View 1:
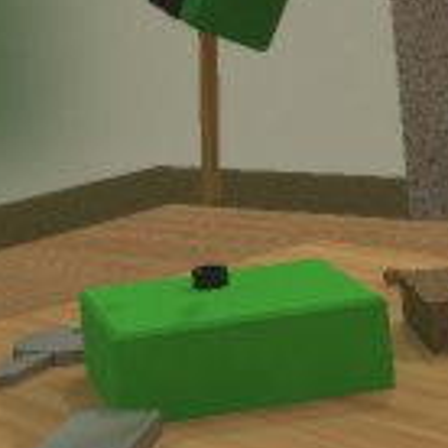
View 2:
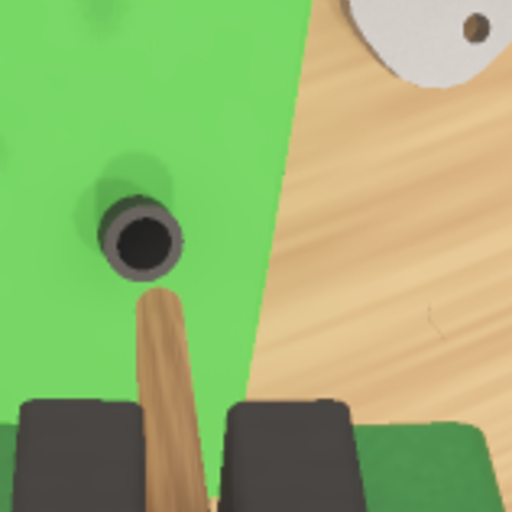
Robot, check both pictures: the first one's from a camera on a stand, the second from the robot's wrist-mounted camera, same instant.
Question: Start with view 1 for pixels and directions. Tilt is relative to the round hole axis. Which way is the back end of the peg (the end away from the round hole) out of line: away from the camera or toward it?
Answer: Toward it
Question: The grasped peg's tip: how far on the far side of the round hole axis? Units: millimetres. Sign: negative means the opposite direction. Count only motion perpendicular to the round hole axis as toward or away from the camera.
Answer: -1
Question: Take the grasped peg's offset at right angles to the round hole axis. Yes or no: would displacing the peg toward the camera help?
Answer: No
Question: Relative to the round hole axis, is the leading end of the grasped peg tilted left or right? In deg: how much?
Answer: left, 4°
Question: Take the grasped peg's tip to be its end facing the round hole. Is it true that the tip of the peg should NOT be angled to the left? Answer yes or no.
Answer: yes
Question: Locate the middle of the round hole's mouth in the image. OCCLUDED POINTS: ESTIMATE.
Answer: [209, 268]
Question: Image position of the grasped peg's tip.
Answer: [211, 200]
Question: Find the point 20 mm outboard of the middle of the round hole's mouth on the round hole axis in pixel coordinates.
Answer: [201, 182]
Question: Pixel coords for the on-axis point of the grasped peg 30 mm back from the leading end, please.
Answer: [208, 74]
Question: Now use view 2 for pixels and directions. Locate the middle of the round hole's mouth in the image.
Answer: [144, 244]
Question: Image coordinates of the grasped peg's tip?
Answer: [158, 307]
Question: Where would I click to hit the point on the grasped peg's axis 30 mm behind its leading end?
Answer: [170, 455]
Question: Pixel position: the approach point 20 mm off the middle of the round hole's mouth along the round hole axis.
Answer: [190, 307]
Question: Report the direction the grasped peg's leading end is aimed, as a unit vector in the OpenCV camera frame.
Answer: [-0.07, -0.10, 0.99]
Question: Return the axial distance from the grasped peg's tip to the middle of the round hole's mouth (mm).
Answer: 16 mm
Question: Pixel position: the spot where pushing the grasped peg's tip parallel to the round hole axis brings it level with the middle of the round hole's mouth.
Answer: [125, 256]
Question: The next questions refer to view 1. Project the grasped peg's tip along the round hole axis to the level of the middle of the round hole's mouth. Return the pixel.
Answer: [217, 268]
